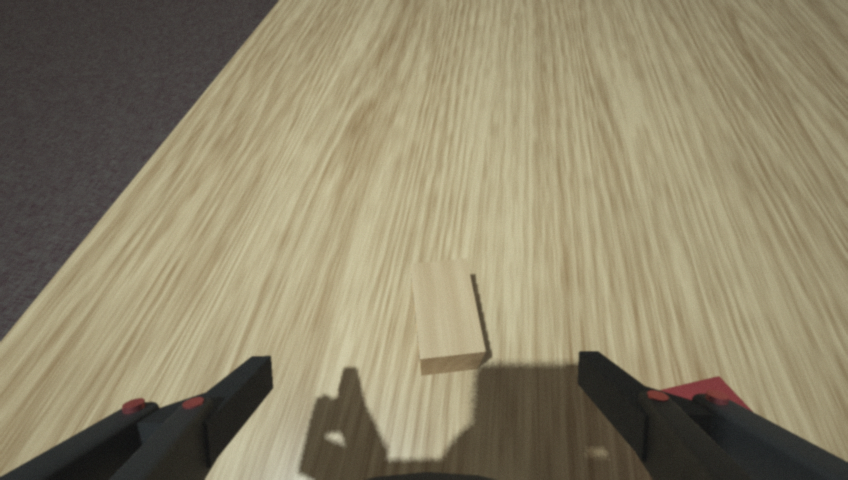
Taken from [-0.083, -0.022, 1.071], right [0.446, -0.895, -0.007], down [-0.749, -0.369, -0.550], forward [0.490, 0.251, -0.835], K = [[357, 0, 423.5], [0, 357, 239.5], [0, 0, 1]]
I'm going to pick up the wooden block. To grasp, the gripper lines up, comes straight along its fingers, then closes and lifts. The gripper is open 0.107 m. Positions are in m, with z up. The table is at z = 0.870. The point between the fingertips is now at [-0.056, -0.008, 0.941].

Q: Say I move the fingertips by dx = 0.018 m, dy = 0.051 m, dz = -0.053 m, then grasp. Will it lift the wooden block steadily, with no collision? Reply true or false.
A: false
